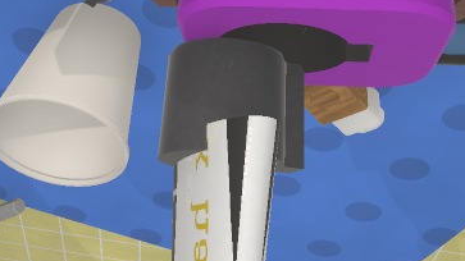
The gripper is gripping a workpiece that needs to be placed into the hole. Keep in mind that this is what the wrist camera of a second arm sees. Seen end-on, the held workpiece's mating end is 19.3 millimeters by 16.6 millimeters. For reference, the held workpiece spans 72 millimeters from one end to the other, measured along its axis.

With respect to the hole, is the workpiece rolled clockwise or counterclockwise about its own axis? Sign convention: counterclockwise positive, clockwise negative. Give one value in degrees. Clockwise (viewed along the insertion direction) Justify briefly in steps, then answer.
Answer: Across its tip, its midline runs from x=165, y=46 to x=286, y=67
Matched to the hole, that would run from x=163, y=55 to x=292, y=58
So it's rolled about 25° clockwise
So: -25
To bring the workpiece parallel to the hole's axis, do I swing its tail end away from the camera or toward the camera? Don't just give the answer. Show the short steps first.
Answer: If it were straight, the workpiece would be seen about 70° from end-on
It's seen about 72° from end-on
Its tail end leans 72 - 70 = 2° away from the camera, so its tip points toward the camera
So: Toward
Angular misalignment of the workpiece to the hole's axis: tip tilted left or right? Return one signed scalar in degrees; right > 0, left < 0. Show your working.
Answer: Tip at x=227, y=57
20 mm back along its center line: x=218, y=210
If it were straight, that would be at x=216, y=209
The difference has a component of 1.8 px right
At about 7.95 px/mm, that's 1.8 / 7.95 = 0.2 mm
Its tail end leans asin(0.2 / 20) = 1° that way, so its tip points left
So: -1
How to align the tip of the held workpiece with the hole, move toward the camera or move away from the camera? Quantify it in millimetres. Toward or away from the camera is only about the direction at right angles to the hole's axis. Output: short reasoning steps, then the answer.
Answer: Tip at x=227, y=57, hole at x=282, y=50
Gap along the axis ≈ 0.5 mm
Pushed straight in, it lands at x=228, y=53
Its miss has a component of 6.2 px away from the camera
Scale that way ≈ 2.6 px/mm
Offset = 6.2 / 2.6 = 2.4 mm
So: Toward, 2.4 mm
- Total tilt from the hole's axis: 2 degrees
